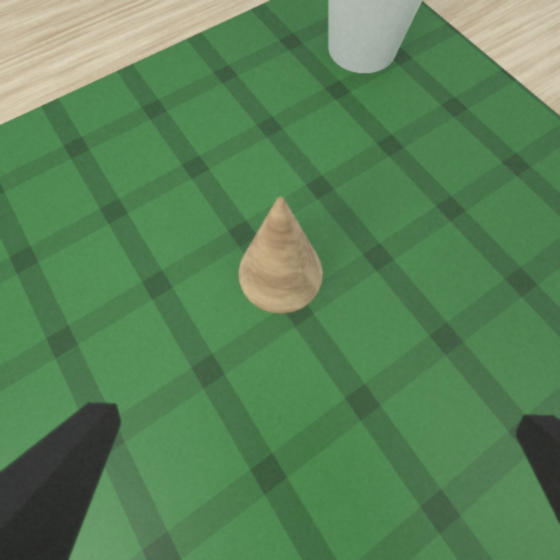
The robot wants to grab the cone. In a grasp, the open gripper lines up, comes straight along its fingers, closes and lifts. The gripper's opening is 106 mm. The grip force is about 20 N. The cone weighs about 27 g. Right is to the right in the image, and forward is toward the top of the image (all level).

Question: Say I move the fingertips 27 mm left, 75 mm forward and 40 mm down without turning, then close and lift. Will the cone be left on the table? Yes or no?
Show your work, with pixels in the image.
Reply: Open fingertips: (123, 228) and (361, 233)
Their height above the table: 43 mm
Way in: clear.
The fingers overlap it by 17 mm from their tips.
Width at the pads: 22 mm
Once gripped, the pads press on it about 15° from head-on.
Weight: about 27 g
Center of mass: (280, 259)
The pads can hold that.
Answer: No

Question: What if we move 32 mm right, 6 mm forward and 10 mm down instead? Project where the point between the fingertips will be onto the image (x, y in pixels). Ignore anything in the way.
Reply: (419, 392)

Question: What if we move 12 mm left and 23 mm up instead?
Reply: (271, 424)

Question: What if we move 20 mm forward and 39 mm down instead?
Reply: (305, 356)

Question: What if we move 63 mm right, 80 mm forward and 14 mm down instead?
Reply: (473, 188)
